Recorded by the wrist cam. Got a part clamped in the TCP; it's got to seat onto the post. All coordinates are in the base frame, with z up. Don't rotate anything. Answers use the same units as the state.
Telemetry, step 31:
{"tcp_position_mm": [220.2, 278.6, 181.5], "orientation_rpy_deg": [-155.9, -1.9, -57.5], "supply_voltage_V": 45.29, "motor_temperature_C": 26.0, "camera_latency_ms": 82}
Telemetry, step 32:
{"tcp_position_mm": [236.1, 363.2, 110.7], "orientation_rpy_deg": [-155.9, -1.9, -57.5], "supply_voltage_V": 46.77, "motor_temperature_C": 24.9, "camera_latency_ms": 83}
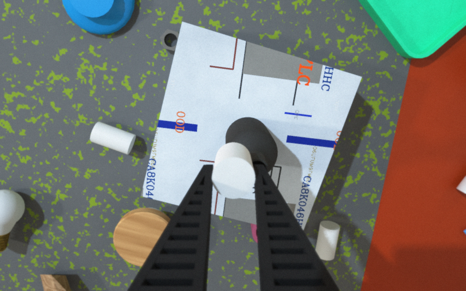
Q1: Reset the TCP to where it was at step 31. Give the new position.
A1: [220.2, 278.6, 181.5]
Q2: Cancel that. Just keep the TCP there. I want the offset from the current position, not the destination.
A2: [0.0, 0.0, 0.0]
